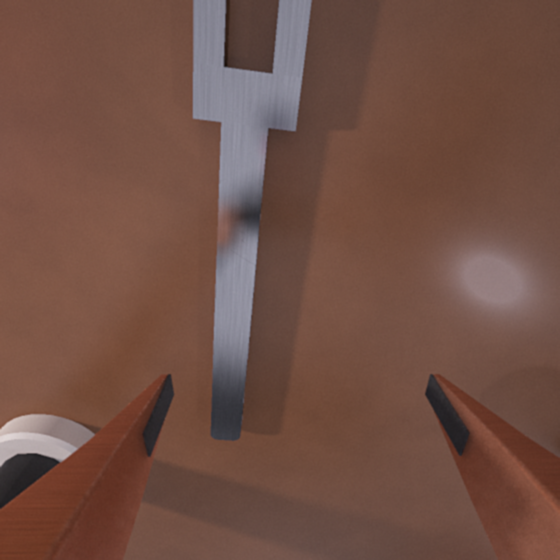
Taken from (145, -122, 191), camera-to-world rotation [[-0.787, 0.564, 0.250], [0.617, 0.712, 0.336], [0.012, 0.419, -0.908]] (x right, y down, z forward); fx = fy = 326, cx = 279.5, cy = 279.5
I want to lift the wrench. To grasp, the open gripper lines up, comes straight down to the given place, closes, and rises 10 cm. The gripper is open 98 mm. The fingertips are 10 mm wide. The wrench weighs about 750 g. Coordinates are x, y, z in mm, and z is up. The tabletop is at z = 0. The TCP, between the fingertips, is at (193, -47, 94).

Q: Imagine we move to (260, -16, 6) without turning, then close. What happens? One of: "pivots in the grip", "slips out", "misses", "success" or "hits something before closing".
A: pivots in the grip
